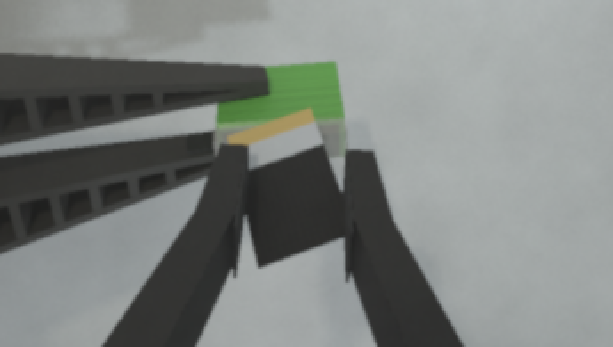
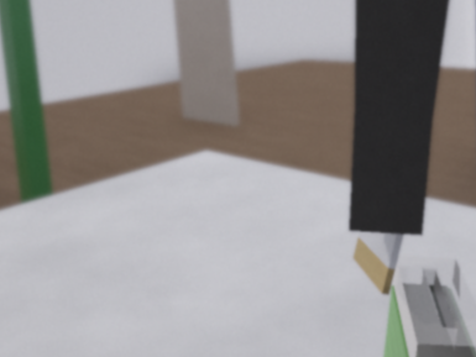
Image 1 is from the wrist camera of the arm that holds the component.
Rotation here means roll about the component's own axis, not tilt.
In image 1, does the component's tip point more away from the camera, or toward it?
away

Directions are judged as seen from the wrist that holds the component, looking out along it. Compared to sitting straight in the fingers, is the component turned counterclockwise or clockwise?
counterclockwise

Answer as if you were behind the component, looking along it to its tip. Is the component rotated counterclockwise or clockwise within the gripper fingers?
counterclockwise

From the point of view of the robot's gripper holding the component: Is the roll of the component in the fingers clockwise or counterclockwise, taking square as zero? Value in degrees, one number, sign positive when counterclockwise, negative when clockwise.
14
